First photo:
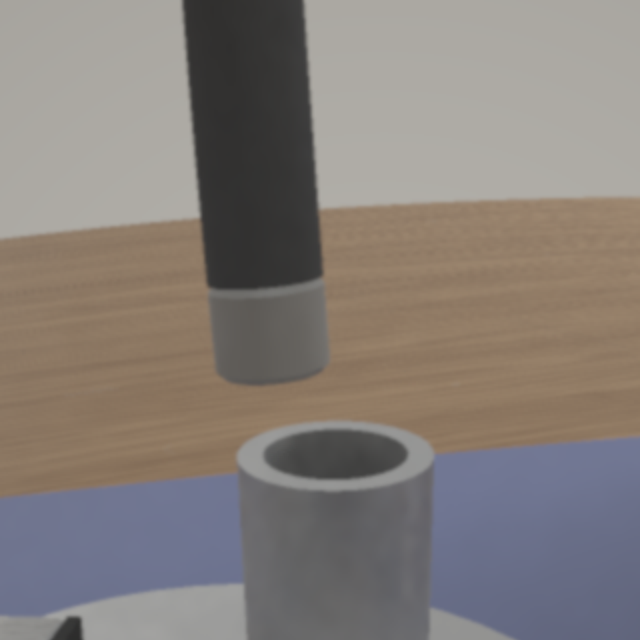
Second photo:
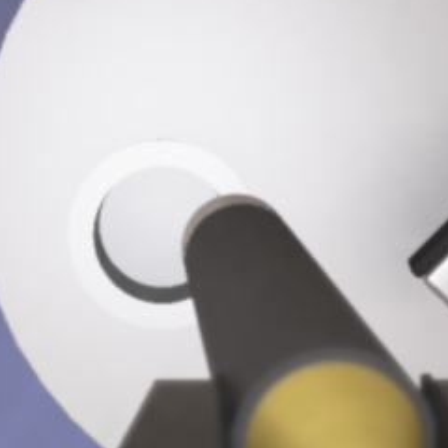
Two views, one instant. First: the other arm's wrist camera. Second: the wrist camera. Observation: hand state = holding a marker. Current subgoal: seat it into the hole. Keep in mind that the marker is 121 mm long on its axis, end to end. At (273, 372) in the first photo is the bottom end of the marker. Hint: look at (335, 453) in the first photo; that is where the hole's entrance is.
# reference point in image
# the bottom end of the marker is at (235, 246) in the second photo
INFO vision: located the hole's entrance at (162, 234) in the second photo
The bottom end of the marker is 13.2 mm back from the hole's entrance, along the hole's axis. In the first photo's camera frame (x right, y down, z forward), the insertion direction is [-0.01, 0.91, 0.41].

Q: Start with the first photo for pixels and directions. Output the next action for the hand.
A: Tilt the marker's rear end 4° right and 2° closer to the camera, pivoting on its leading end. Shift the marker 8 mm right and 6 mm farther from the camera. Then slide it straight in.
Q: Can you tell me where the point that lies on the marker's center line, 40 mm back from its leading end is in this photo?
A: (247, 55)
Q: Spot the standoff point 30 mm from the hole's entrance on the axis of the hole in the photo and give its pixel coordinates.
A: (333, 234)
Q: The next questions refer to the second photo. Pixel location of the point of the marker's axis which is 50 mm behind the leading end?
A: (270, 318)
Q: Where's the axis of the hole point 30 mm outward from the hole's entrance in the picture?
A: (162, 251)
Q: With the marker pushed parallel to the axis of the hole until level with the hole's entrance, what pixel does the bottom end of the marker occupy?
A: (230, 239)
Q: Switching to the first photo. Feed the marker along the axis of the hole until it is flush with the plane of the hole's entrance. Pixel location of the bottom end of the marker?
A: (276, 469)
